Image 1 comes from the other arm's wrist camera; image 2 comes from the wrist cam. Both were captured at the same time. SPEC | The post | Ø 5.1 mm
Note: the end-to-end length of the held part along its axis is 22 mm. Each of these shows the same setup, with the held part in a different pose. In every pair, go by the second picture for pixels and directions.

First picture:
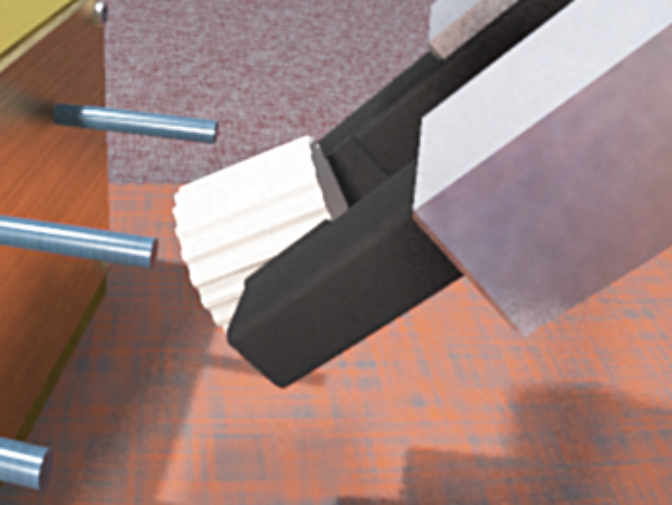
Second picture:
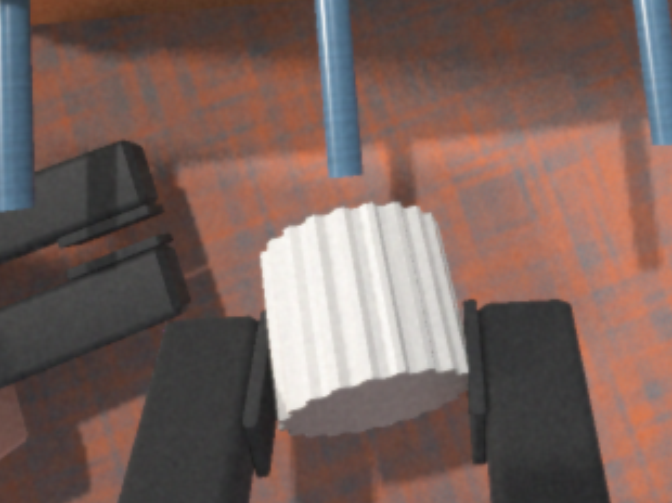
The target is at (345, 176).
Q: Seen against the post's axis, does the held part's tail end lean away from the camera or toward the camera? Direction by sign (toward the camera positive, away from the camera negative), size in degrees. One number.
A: 29.7
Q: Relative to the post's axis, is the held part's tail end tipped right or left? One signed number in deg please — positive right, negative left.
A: 5.1
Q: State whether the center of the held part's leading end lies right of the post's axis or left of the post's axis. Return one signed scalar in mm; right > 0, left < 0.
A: 0

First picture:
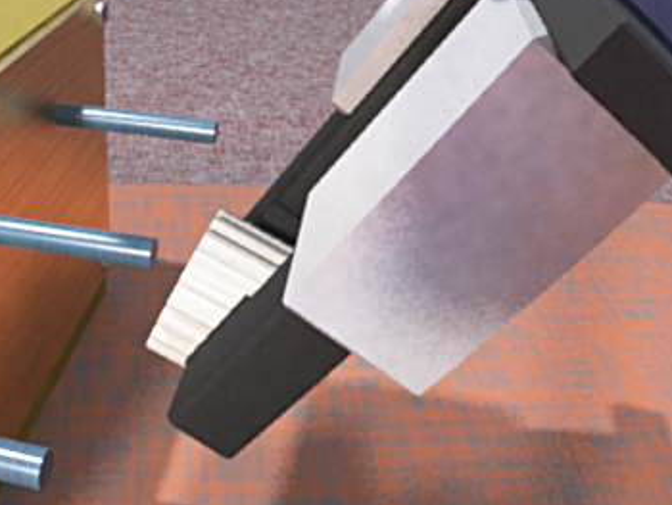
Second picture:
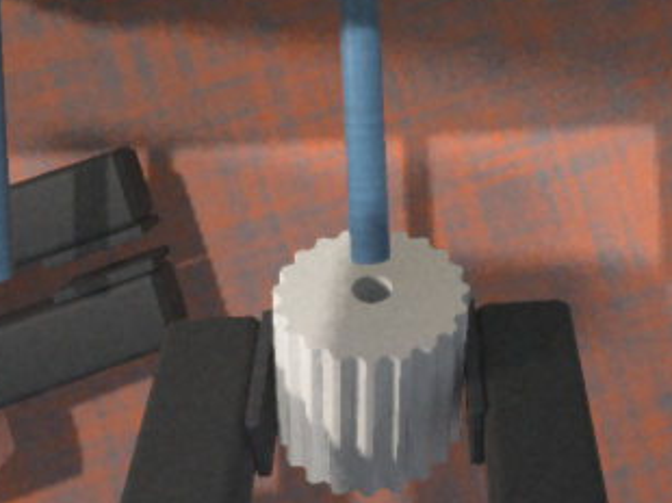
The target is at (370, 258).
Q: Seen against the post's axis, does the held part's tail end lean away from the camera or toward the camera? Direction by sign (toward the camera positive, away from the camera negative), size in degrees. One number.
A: -21.1
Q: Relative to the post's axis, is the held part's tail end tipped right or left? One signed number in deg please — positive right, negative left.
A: -2.9
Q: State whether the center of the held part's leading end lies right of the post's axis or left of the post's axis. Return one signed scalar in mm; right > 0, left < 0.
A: 0

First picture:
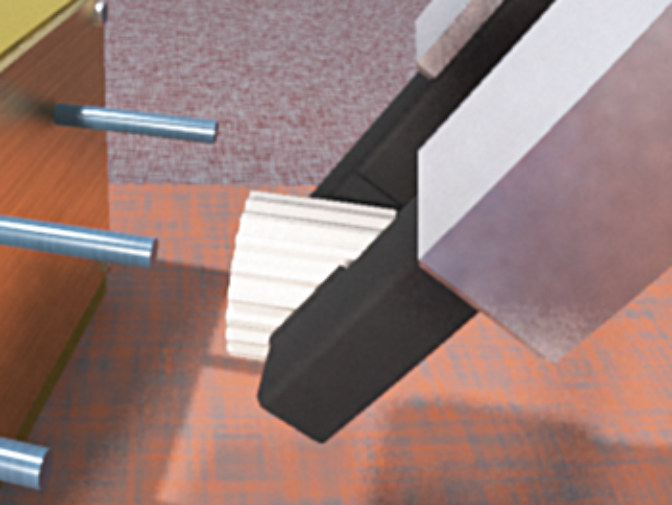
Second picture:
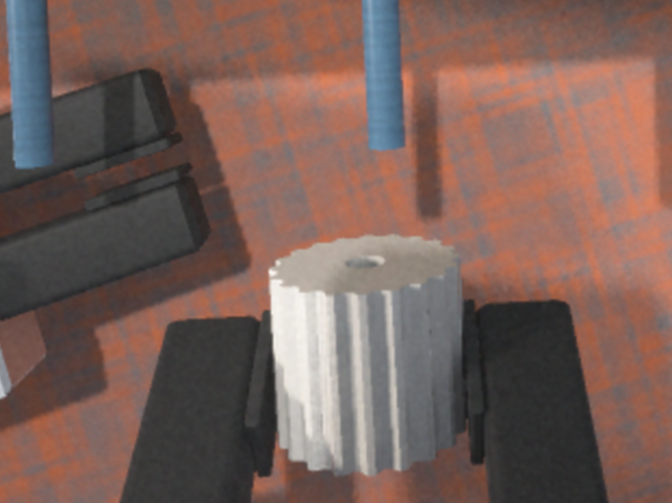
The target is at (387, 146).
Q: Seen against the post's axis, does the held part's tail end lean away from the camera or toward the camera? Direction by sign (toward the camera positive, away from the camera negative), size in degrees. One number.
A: 1.0
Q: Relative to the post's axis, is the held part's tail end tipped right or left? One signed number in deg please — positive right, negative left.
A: 0.3
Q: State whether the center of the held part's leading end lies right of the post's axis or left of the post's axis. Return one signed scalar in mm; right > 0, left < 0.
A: -4

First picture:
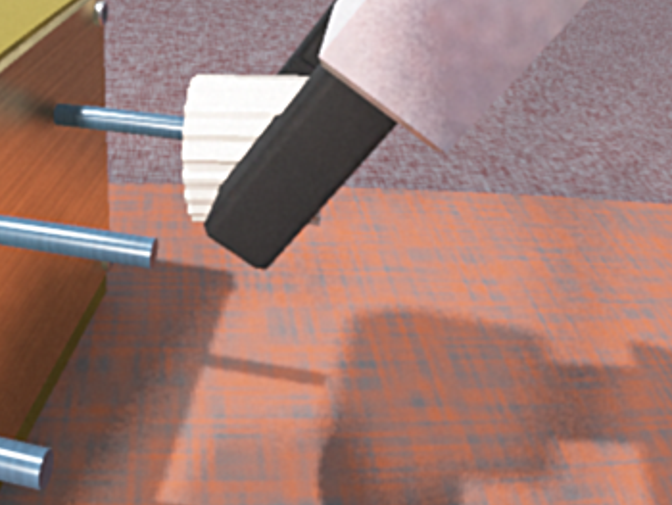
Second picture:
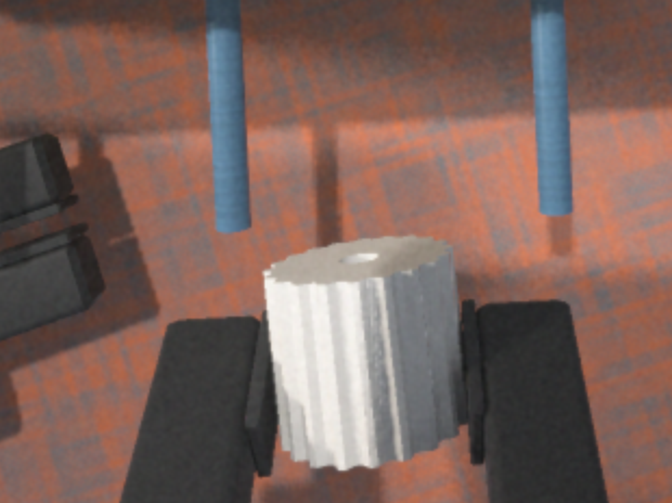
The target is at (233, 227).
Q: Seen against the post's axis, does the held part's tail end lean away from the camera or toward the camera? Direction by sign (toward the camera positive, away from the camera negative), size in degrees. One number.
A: 5.8
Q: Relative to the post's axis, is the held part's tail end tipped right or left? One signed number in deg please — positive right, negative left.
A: 3.2
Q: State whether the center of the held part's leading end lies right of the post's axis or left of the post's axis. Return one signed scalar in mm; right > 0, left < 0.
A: 17

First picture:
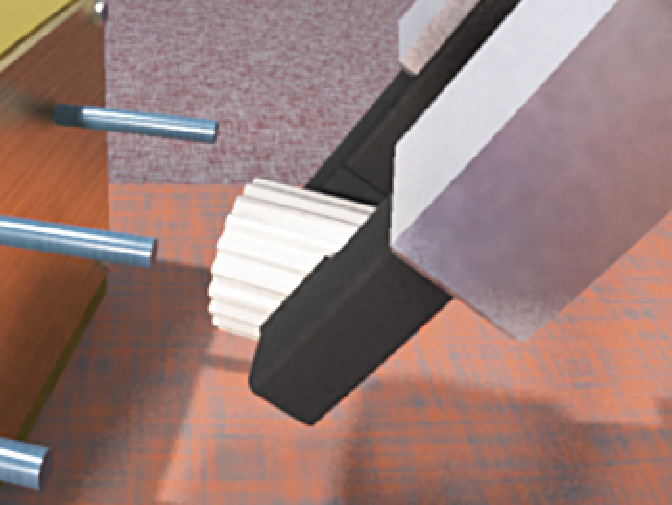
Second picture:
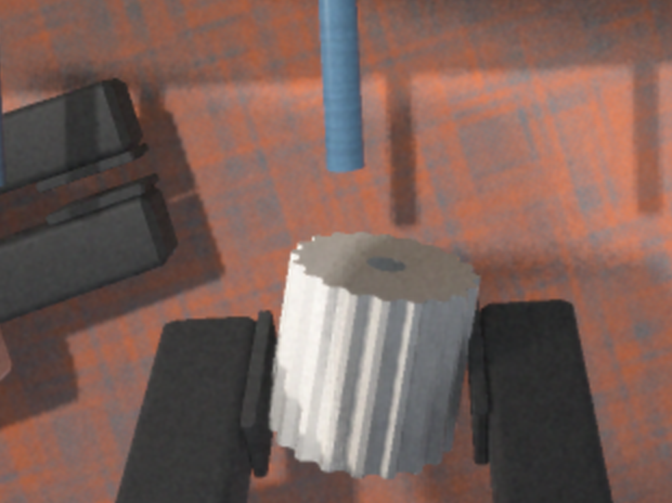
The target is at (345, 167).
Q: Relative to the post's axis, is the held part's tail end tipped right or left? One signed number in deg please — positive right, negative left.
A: -11.7
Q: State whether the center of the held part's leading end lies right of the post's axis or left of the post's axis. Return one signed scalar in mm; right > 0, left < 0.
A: 5

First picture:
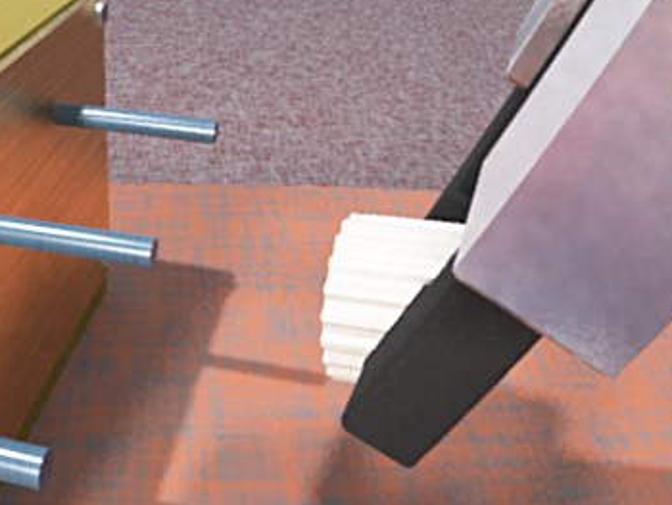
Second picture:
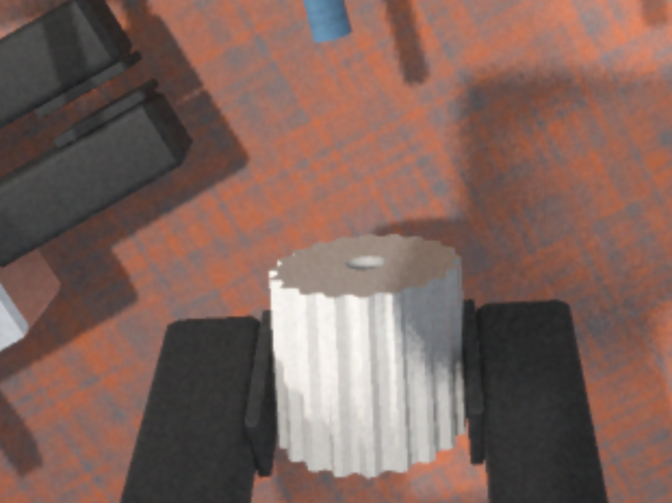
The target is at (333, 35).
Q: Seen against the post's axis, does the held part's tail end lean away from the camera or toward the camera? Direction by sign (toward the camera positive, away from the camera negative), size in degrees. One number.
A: 8.3
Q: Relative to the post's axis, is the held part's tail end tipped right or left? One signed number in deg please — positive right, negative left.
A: -12.3
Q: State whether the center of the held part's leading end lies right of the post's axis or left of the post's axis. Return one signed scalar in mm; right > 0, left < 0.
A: -4
